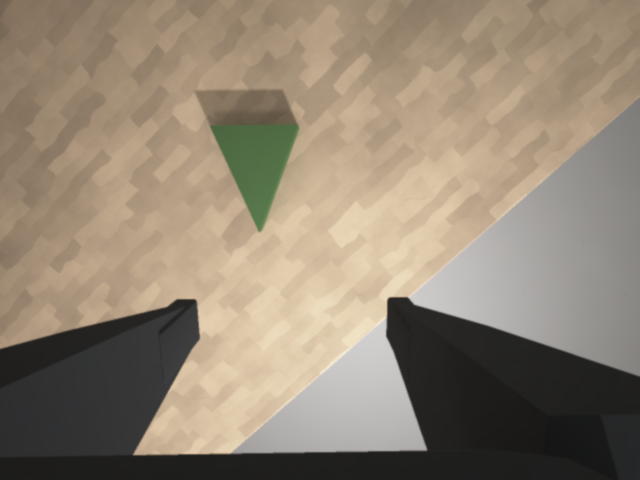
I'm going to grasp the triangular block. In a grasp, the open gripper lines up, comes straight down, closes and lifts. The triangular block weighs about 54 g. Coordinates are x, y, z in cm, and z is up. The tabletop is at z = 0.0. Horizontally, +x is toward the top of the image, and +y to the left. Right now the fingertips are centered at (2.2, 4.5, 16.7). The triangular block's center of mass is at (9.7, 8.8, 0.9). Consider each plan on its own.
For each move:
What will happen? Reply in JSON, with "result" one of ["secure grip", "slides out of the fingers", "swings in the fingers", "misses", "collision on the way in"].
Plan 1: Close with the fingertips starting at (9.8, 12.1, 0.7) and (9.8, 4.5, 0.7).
{"result": "secure grip"}
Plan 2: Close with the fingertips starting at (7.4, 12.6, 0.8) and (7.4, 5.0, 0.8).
{"result": "secure grip"}
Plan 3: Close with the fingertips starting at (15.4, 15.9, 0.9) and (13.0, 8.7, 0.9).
{"result": "collision on the way in"}
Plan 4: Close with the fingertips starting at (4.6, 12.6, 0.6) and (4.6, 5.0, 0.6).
{"result": "secure grip"}
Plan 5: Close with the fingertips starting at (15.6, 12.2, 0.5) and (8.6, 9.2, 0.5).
{"result": "collision on the way in"}
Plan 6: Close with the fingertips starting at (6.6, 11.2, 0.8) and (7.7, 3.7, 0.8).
{"result": "secure grip"}
